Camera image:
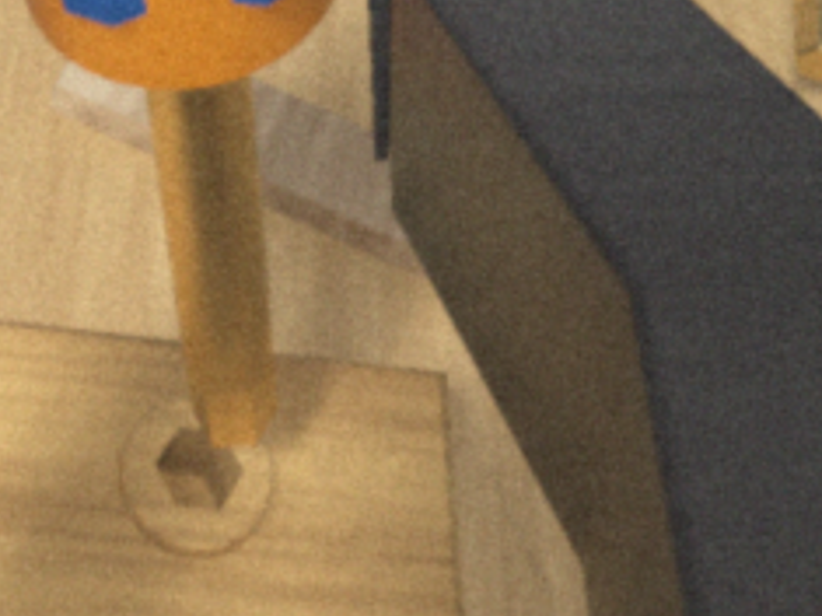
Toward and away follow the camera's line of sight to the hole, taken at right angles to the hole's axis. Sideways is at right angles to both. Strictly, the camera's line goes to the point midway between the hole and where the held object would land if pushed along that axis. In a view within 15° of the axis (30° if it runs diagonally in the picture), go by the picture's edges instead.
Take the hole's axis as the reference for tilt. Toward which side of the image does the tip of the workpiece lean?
Right
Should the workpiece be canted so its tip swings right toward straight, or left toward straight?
Left
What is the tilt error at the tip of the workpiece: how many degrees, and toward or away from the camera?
7° away from the camera
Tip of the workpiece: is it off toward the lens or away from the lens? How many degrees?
Away from the lens, 7°
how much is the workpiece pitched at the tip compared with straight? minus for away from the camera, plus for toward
-7°
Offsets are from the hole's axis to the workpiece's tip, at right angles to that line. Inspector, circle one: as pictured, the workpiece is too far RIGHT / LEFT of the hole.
Right
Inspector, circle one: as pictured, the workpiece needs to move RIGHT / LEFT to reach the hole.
Left
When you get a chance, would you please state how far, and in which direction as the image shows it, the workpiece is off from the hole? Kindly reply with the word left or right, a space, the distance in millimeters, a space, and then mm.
right 1 mm
